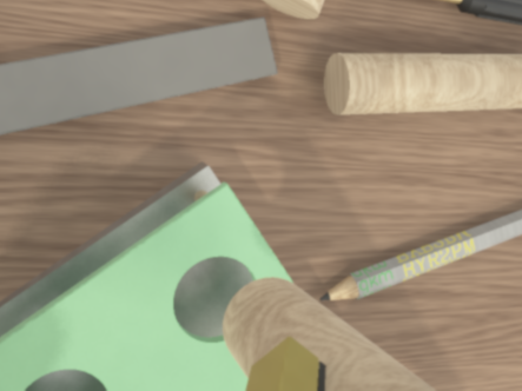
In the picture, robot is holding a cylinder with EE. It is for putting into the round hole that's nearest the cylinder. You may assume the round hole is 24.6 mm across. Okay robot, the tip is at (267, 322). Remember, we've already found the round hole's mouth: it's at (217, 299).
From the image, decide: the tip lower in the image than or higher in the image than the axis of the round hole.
Higher

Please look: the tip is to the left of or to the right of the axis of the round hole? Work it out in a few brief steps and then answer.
Tip at (267, 322), round hole at (217, 299)
Gap along the axis ≈ 29.5 mm
Pushed straight in, it lands at (241, 294)
Its miss has a component of 24.3 px to the right
Scale that way ≈ 3.47 px/mm
Offset = 24.3 / 3.47 = 7.0 mm
Answer: Right
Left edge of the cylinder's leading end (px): (222, 327)
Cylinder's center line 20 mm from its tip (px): (291, 347)
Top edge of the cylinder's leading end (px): (268, 277)
